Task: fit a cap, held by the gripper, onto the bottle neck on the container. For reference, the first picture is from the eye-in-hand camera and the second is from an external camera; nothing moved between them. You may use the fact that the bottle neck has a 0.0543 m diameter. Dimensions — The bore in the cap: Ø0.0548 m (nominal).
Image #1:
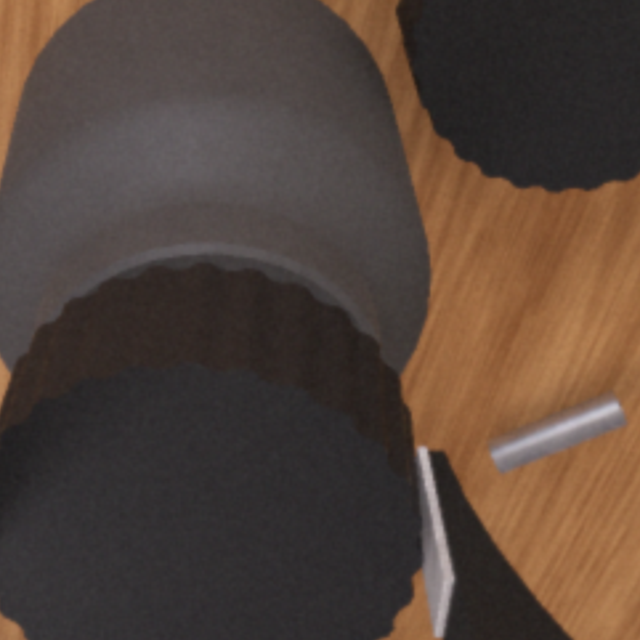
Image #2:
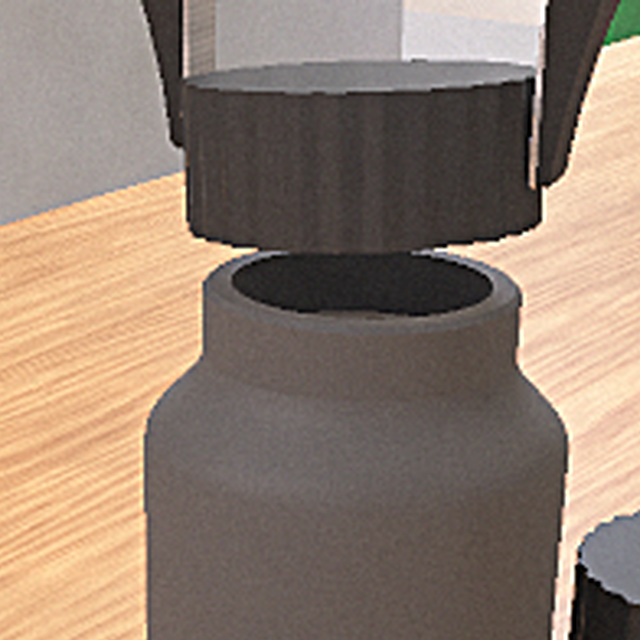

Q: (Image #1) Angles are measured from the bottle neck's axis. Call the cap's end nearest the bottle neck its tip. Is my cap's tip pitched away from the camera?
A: Yes.

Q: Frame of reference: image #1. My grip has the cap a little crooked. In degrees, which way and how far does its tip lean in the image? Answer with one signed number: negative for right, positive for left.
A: -4.5°

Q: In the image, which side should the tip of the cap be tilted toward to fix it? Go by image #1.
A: Left
